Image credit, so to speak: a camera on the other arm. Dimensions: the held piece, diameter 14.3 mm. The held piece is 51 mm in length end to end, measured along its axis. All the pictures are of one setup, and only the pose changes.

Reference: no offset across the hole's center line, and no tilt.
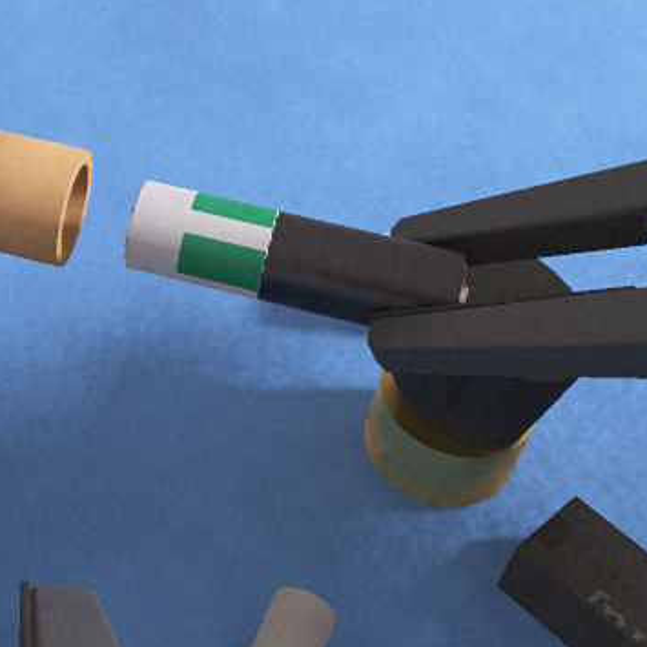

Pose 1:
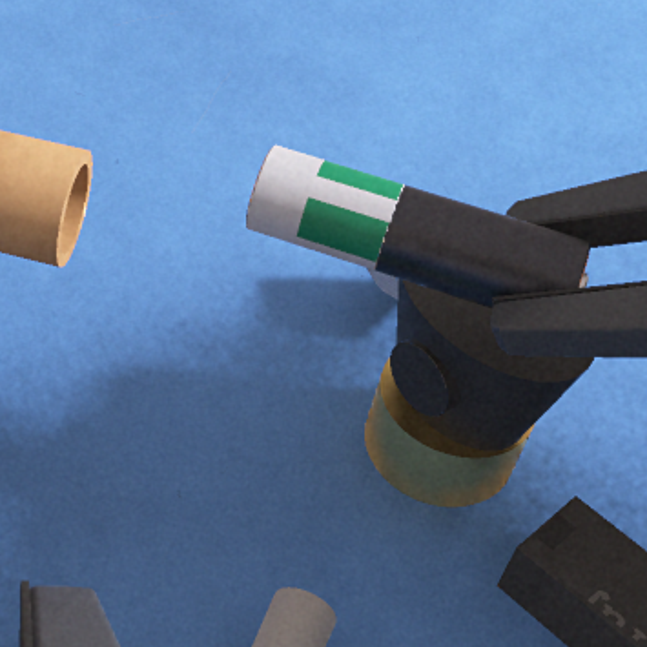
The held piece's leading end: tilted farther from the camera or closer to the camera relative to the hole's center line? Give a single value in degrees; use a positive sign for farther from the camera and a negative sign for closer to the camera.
4
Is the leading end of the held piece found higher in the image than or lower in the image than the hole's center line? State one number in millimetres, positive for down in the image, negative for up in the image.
-10.3
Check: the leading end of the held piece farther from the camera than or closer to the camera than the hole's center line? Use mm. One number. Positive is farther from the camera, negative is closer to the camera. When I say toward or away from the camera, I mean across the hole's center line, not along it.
9.0
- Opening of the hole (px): [75, 209]
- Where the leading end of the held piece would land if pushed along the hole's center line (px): [99, 150]

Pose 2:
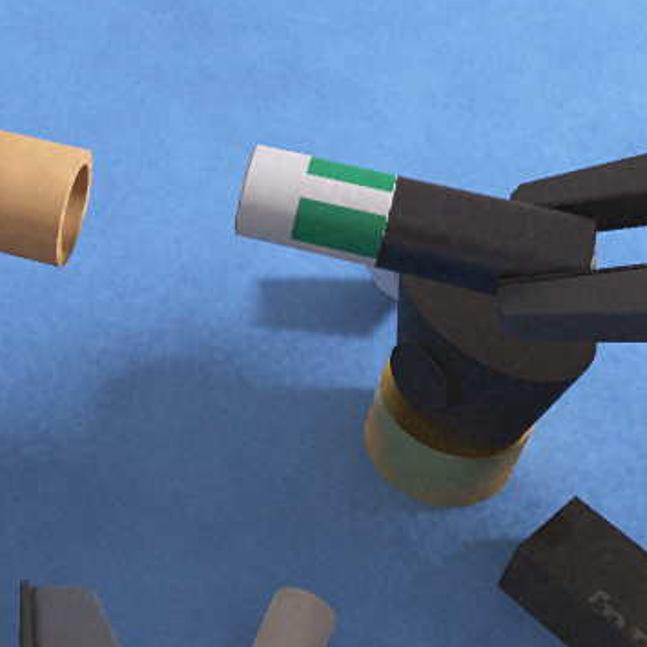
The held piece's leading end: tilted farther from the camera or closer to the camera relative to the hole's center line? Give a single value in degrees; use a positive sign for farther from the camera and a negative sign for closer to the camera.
0
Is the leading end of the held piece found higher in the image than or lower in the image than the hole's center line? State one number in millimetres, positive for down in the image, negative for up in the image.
-9.1
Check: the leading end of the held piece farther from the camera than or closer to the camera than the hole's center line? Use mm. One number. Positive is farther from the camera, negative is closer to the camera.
-2.8
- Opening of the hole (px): [75, 209]
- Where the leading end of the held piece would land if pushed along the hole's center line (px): [84, 153]

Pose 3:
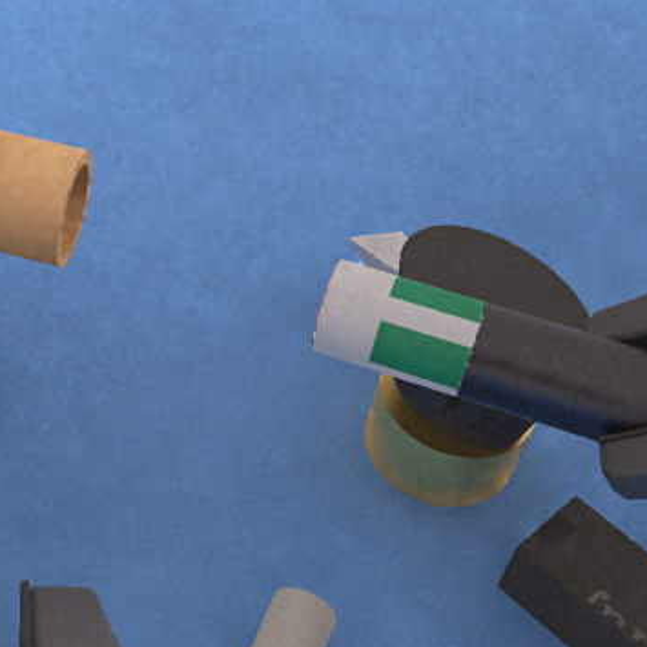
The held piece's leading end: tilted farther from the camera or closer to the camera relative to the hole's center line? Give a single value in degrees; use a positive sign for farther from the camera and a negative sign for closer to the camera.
4
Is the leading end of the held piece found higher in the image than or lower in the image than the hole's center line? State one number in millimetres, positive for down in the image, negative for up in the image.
5.3
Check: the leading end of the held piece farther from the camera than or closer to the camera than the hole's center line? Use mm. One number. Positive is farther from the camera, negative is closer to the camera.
-7.1
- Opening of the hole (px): [75, 209]
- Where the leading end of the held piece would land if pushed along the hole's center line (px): [59, 239]

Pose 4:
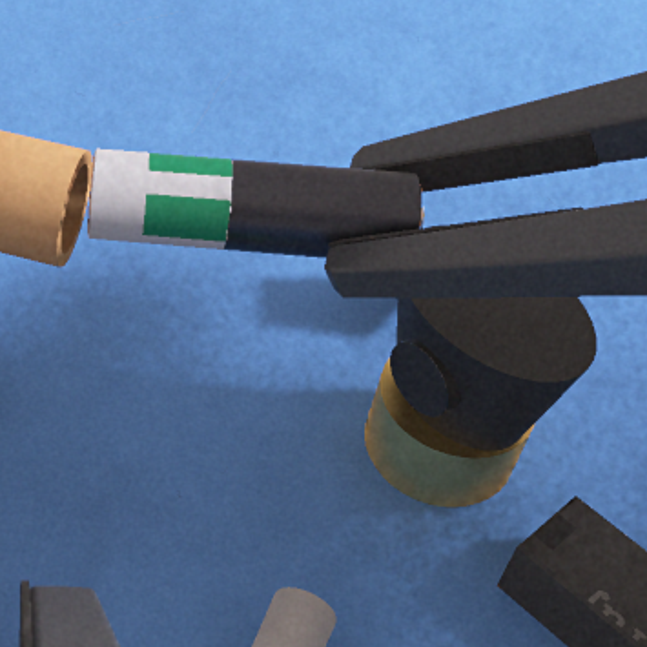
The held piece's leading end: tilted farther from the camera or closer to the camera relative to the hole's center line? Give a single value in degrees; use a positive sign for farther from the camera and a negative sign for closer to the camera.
-9
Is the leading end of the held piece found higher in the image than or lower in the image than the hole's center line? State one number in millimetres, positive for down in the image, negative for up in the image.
-3.0
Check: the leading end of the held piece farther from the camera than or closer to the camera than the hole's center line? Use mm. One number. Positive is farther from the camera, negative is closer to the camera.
-3.1
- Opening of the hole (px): [75, 209]
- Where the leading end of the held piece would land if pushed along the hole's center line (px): [75, 190]

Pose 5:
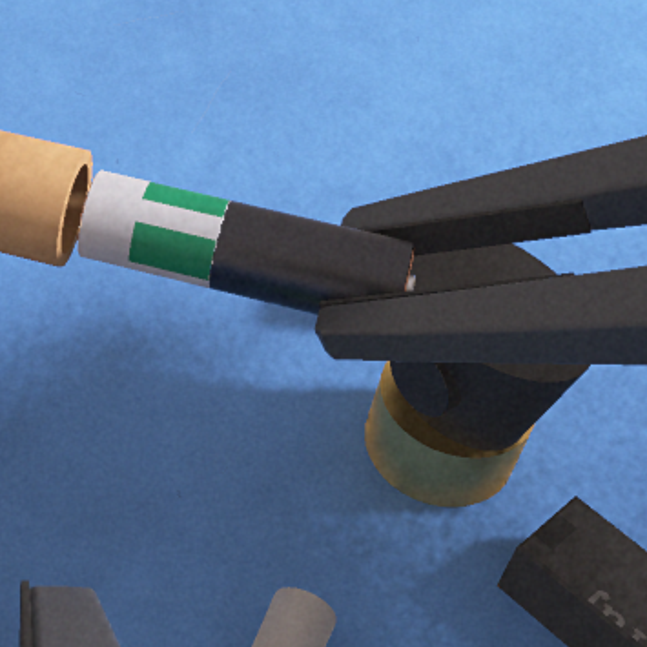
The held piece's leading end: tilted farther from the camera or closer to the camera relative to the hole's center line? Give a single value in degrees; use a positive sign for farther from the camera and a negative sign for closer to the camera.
0
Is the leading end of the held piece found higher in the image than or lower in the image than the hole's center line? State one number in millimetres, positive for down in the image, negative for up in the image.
0.1
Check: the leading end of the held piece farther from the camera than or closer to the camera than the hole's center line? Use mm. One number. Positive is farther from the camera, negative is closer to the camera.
0.1
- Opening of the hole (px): [75, 209]
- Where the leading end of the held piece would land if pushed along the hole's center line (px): [75, 209]

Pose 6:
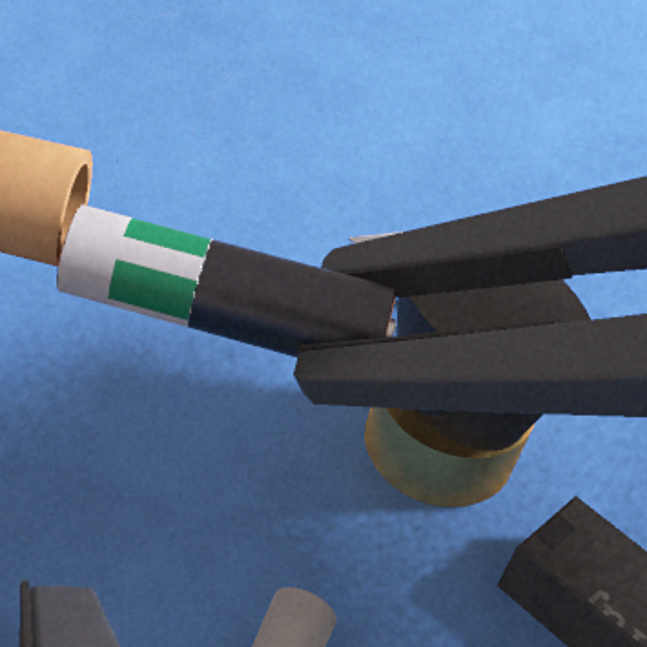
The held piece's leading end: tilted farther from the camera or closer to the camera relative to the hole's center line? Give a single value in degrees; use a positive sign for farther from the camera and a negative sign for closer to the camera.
-2
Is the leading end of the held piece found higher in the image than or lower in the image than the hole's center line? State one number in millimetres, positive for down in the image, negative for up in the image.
6.2
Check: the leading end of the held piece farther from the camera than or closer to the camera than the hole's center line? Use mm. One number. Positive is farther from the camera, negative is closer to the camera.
-2.9
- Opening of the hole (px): [75, 209]
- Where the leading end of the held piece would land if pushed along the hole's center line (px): [62, 246]

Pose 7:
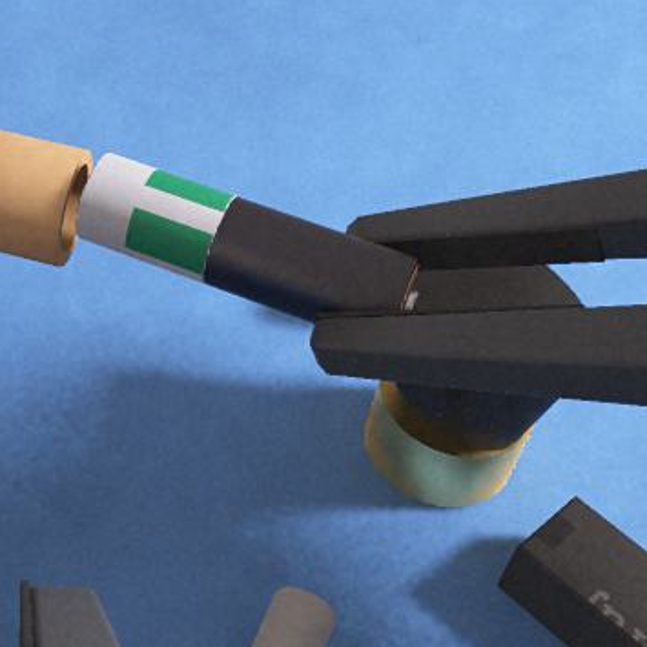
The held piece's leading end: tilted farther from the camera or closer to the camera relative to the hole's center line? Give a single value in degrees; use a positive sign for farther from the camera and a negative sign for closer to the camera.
5
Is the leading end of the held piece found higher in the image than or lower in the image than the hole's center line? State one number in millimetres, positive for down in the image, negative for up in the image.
-2.9
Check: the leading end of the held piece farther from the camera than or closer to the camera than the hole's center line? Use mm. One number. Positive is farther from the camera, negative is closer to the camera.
-4.0
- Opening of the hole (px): [75, 209]
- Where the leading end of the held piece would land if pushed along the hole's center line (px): [74, 190]
